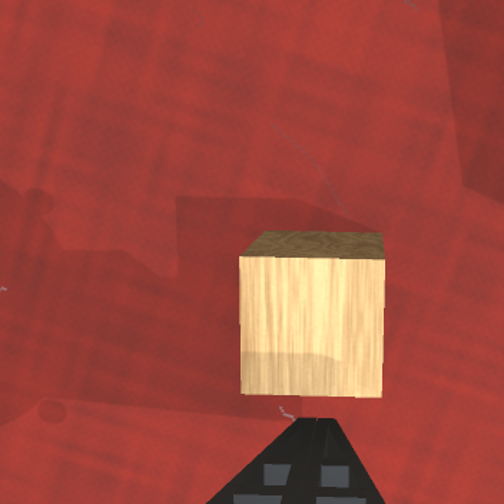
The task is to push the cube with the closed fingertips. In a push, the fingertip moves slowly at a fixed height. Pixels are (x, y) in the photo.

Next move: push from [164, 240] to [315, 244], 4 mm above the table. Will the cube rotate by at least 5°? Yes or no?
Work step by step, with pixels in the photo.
In the photo, it goes mostly right.
The center of mass is at [318, 306]. Projected to the push's height, it's at [321, 293].
The push's line passes above the center of mass.
Pushing right, above the center of mass, turns it clockwise.
Answer: Yes
